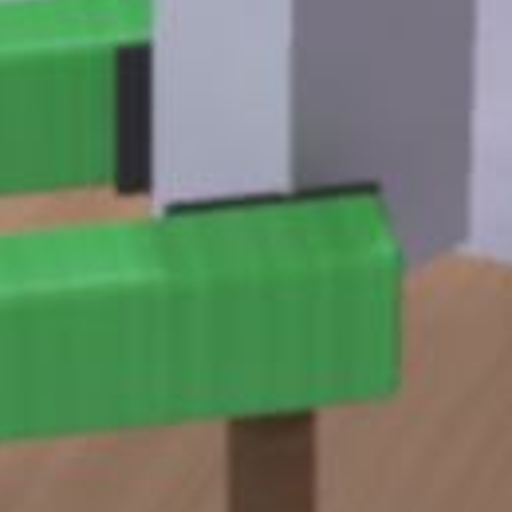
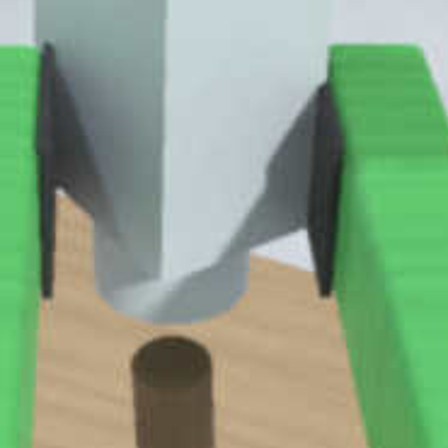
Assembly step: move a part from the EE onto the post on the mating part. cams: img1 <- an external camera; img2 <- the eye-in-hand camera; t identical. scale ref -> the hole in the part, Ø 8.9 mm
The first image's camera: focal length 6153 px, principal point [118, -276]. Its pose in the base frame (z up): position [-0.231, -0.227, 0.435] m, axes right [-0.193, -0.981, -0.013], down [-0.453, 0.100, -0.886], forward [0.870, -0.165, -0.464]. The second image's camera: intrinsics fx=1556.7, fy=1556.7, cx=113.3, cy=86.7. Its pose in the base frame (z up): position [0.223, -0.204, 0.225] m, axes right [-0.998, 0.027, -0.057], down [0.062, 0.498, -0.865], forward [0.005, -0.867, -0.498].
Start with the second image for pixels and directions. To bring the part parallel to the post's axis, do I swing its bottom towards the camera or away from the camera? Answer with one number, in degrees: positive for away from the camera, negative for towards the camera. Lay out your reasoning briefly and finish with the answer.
Bottom at [170, 277]
30 mm back along its center line: [176, 9]
If it were straight, that would be at [157, 10]
The difference has a component of 0.2 px towards the camera
At about 5.08 px/mm, that's 0.2 / 5.08 = 0.0 mm
Its top leans asin(0.0 / 30) = 0° that way
Answer: 0
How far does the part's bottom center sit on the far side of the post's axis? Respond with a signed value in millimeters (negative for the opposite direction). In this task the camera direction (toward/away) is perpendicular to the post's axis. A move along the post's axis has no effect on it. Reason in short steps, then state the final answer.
The second image: bottom at [170, 277], post at [171, 356]
The first image: bottom at [310, 336], post at [270, 404]
Let g be the gap along the axis, d the offset away from the second image's camera, and s the offset to the right in the second image
s ≈ 0.3 mm
In the second image it looks 7.7 mm out along the axis: 0.77 g + 0.64 d = 7.7
In the first image it looks 3.6 mm across the axis (right is positive): 0.98 d + 0.19 s = 3.6
Solving: g = 7.0 mm, d = 3.6 mm
Answer: 3.6
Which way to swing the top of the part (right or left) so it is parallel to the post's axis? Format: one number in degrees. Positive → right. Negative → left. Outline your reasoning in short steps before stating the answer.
Bottom at [170, 277]
30 mm back along its center line: [176, 9]
If it were straight, that would be at [157, 10]
The difference has a component of 19.1 px right
At about 11.11 px/mm, that's 19.1 / 11.11 = 1.7 mm
Its top leans asin(1.7 / 30) = 3° that way, so its bottom points left
Answer: -3
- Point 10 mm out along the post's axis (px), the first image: [270, 310]
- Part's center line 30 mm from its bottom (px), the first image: [314, 57]
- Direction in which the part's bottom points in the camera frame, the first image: [0.00, 0.86, 0.51]
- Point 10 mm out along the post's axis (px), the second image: [167, 275]
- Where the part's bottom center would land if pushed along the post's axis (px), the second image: [173, 333]
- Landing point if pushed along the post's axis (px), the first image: [310, 401]
